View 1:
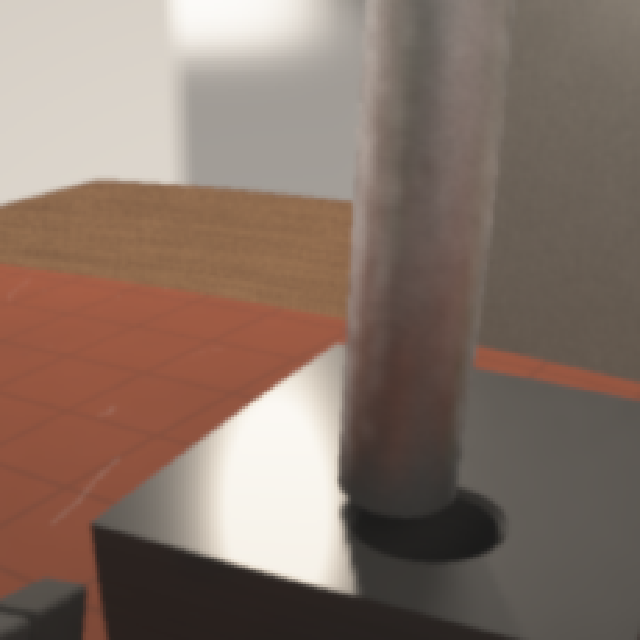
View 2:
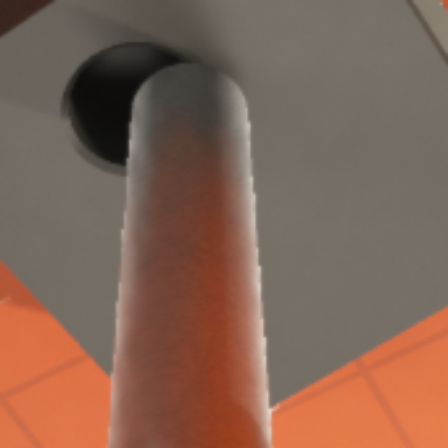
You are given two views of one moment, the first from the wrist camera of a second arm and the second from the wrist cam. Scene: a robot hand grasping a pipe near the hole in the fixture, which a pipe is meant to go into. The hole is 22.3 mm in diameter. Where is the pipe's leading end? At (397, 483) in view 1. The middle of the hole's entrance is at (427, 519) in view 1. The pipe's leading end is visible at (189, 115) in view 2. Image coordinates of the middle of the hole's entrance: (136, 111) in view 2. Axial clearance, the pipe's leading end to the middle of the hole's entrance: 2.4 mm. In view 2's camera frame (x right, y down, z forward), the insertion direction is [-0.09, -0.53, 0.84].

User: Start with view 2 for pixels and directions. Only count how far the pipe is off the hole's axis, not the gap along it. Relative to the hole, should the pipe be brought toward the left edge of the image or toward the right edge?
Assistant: It should be brought toward the left edge.
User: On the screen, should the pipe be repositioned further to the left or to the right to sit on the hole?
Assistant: It should be repositioned further to the left.
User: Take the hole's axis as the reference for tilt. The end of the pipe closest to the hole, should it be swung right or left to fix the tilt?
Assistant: It should be swung left.
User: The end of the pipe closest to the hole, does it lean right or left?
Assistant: It leans right.
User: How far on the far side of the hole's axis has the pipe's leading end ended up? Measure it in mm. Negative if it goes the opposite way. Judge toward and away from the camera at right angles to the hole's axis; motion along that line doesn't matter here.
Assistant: 1
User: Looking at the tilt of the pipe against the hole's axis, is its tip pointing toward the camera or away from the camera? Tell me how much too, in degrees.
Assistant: away, 1°
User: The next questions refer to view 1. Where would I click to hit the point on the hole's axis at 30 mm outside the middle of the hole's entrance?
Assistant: (439, 330)
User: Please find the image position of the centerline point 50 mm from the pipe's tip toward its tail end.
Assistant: (426, 168)
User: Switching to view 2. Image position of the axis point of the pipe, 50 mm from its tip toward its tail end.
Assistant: (189, 286)
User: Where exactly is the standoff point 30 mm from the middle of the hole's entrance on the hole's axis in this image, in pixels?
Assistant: (149, 205)
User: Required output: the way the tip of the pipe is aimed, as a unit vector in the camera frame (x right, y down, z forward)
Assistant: [0.00, -0.53, 0.85]
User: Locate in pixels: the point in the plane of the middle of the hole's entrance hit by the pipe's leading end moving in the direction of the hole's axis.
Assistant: (188, 109)
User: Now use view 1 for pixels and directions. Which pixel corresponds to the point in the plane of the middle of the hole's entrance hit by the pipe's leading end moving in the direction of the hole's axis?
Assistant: (396, 496)
